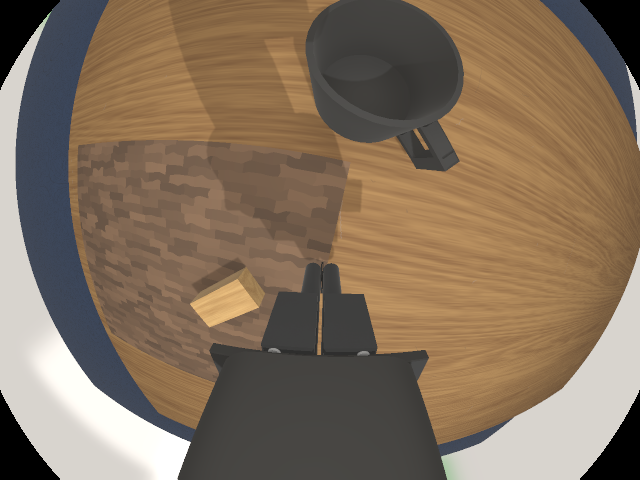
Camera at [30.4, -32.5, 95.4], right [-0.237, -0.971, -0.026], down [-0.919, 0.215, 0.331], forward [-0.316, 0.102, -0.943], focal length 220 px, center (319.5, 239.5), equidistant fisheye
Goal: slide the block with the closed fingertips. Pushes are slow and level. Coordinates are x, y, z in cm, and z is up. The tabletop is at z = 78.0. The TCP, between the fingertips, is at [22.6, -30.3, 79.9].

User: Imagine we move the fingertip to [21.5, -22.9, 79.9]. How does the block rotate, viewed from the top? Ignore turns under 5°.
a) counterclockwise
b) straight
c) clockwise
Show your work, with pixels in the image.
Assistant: The push goes from [322, 271] to [244, 296].
In the image, it goes mostly left.
The center of mass is at [226, 299]. Projected to the push's height, it's at [223, 303].
The push's line passes through the center of mass.
Pushing left, through the center of mass, slides it with almost no turn.
Answer: b
